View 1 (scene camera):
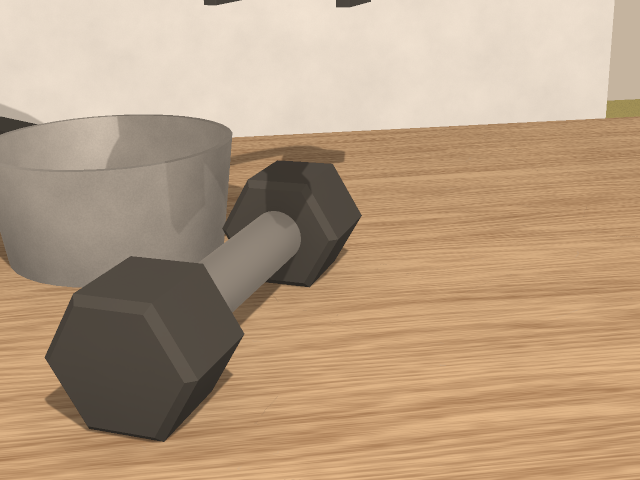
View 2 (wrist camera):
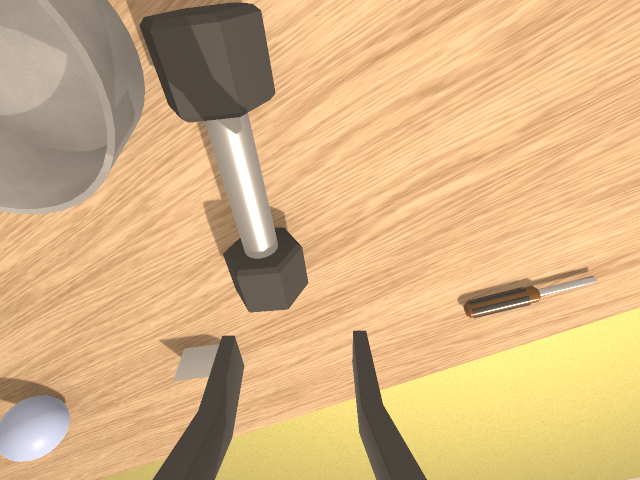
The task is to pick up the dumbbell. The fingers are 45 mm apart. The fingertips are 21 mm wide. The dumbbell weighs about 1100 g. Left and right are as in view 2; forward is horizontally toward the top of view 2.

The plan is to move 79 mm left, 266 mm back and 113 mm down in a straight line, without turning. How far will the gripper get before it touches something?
All the way
